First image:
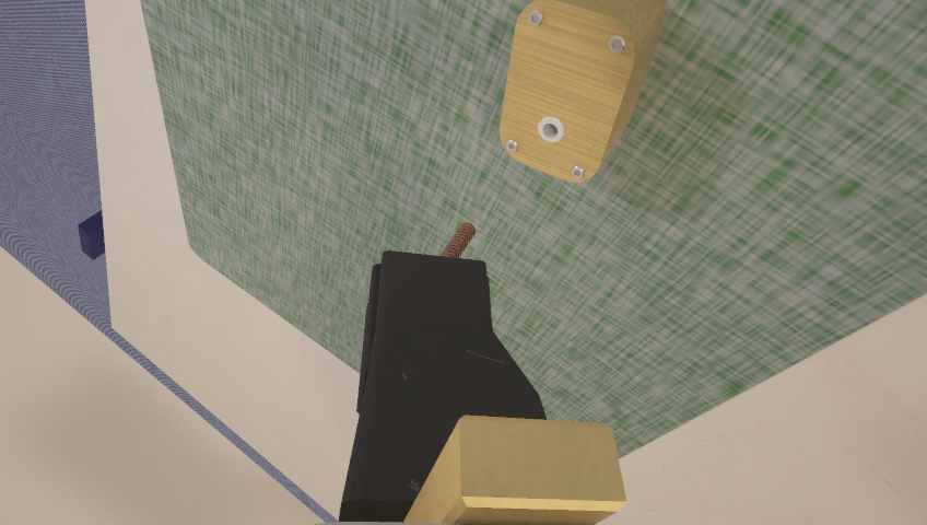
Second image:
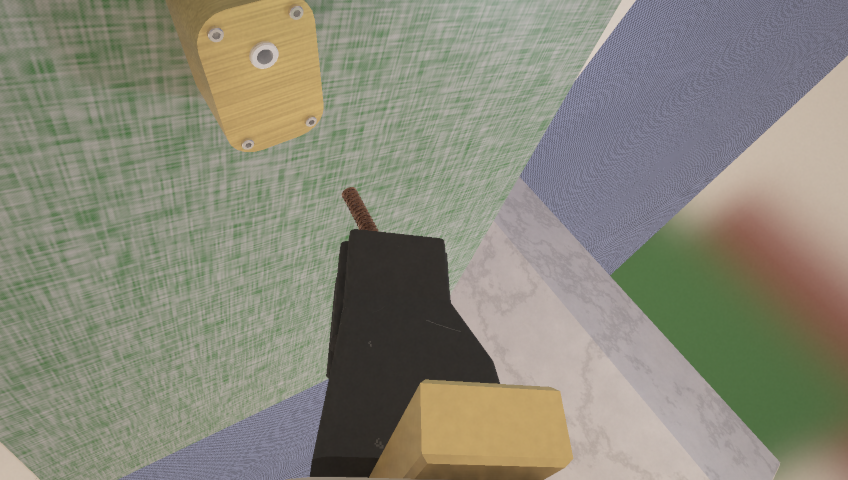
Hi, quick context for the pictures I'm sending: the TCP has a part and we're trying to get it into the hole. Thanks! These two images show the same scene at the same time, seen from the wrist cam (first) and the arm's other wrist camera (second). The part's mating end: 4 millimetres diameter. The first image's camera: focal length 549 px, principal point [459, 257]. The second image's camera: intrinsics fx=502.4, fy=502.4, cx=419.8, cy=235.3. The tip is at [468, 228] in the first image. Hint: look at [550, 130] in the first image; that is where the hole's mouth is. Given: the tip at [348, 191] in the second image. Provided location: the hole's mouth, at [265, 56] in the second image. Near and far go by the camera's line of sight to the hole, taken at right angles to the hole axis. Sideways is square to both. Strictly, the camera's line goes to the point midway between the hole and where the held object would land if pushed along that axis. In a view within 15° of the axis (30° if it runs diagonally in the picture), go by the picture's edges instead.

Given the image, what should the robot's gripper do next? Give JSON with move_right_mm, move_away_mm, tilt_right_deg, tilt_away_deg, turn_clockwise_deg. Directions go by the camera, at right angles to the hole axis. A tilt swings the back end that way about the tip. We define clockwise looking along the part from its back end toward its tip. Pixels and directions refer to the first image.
{"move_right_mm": 0.0, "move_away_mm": 3.2, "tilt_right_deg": -4, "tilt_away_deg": 4, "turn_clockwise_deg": 0}
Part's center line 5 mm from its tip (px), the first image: [459, 241]
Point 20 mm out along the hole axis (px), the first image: [520, 165]
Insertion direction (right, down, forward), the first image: [0.50, -0.62, 0.61]
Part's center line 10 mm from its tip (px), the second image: [365, 223]
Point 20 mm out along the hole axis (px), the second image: [295, 100]
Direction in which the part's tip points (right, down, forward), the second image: [-0.46, -0.78, 0.43]
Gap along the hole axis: 0.0518 m
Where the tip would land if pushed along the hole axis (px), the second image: [262, 66]
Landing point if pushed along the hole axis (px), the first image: [556, 123]
